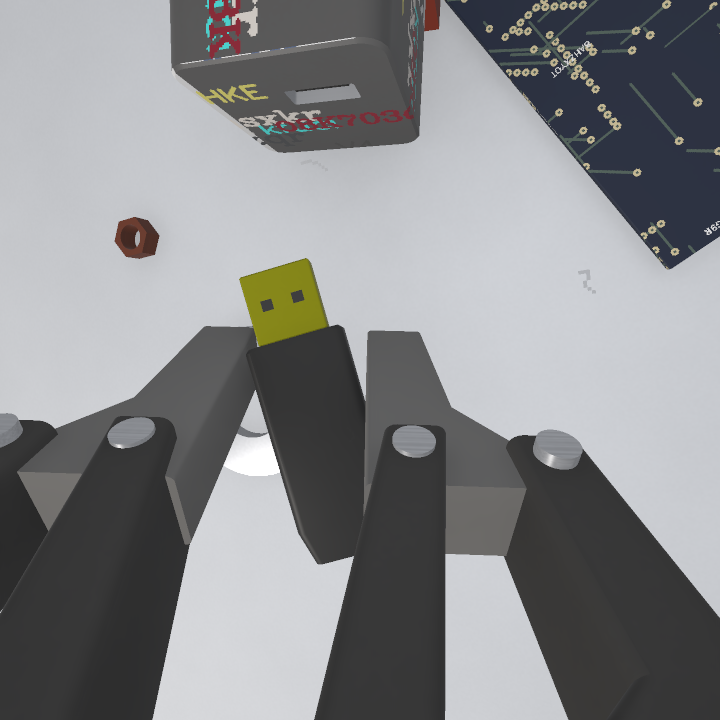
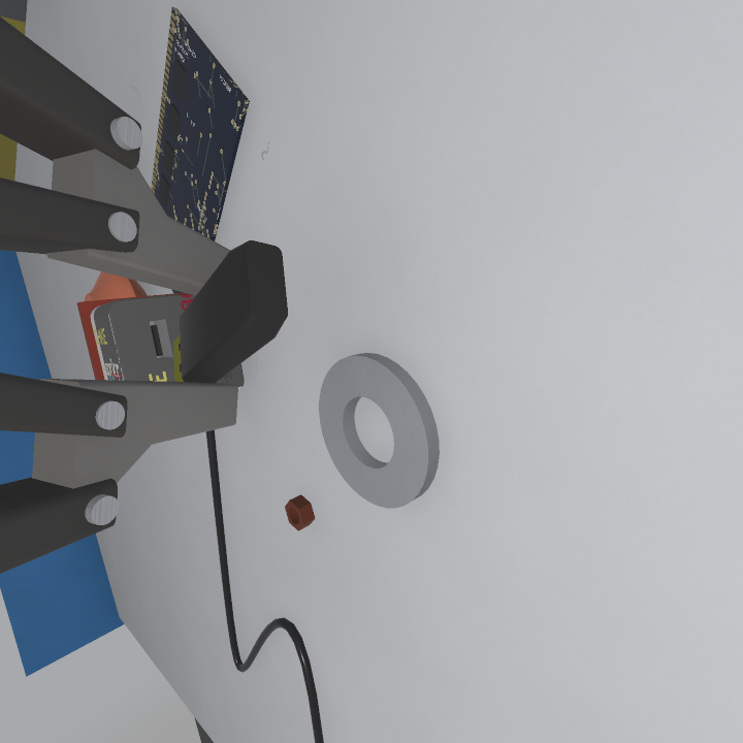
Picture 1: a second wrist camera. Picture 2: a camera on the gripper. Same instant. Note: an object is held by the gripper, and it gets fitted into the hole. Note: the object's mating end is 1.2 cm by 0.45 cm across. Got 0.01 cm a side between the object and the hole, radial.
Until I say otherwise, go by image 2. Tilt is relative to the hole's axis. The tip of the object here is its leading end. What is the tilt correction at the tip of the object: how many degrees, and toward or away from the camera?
3° toward the camera
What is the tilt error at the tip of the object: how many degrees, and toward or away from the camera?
3° away from the camera
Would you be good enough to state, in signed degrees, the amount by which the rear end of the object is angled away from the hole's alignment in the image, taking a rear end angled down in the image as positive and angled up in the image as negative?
-18°
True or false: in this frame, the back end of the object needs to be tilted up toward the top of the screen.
False
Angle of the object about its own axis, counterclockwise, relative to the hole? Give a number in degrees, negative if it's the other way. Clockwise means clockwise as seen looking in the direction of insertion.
-15
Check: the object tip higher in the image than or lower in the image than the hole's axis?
Lower
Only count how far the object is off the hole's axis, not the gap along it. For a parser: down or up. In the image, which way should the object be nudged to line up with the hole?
up
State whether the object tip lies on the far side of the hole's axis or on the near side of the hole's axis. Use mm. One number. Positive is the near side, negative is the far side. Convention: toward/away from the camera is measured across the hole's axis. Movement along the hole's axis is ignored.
4.1
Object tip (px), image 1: (275, 269)
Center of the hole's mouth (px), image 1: (322, 94)
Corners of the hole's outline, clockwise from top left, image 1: (283, 91), (353, 83), (361, 97), (295, 104)
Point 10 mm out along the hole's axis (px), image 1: (321, 157)
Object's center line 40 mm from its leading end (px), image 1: (340, 492)
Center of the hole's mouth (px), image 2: (161, 339)
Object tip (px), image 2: (183, 364)
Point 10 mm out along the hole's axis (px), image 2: (172, 339)
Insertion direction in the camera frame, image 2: [-0.67, -0.04, 0.74]
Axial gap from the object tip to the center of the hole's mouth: 29.5 mm
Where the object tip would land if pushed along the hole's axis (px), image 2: (147, 362)
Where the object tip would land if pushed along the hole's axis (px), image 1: (276, 82)
